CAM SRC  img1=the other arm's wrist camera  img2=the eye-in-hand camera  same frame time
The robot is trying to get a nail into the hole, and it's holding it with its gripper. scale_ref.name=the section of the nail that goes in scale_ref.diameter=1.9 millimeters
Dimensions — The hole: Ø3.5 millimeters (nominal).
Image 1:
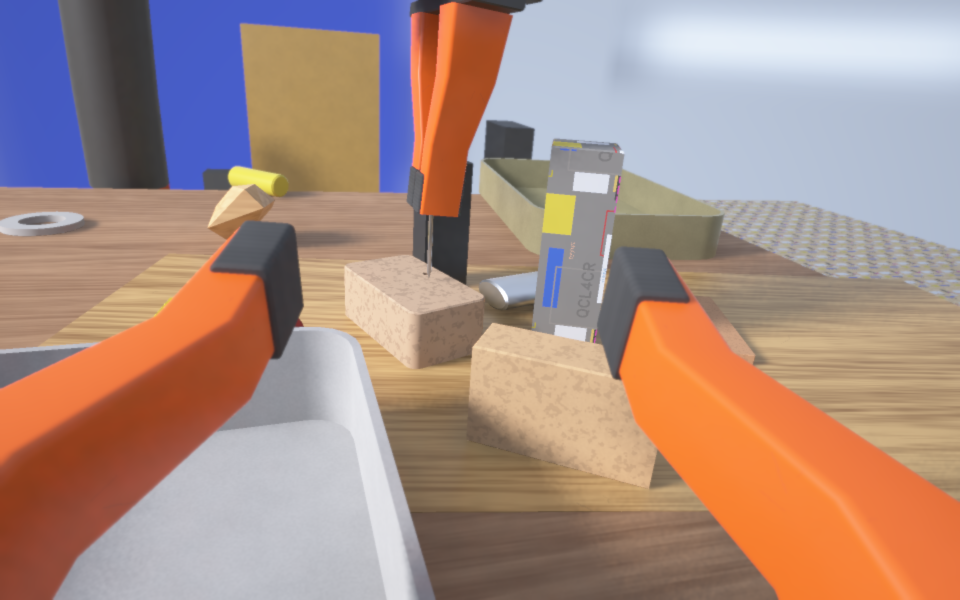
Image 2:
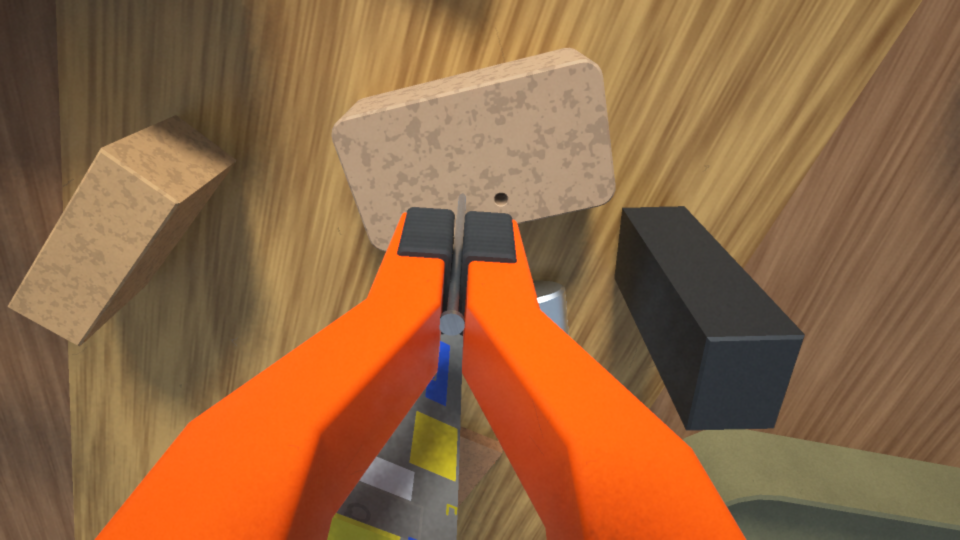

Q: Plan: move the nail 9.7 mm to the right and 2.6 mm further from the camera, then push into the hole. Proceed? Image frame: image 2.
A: Yes. It's already straight, so go ahead.
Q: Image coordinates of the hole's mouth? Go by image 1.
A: [426, 273]
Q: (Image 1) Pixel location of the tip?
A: [428, 277]
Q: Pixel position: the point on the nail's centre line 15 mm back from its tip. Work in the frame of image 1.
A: [430, 245]
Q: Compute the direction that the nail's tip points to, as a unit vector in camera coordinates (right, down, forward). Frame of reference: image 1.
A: [-0.07, 0.92, 0.38]
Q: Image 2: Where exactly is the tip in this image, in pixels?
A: [462, 193]
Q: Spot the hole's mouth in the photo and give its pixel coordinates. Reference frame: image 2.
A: [501, 199]
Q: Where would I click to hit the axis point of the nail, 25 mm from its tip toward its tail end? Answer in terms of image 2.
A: [459, 235]
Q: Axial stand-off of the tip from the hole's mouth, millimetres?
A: 1.6 mm
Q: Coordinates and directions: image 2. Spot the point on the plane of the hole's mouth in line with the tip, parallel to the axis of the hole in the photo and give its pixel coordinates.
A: [462, 191]
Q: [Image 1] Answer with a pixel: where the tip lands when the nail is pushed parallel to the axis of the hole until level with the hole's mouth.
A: [428, 281]
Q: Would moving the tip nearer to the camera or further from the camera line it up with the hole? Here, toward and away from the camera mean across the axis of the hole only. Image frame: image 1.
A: further
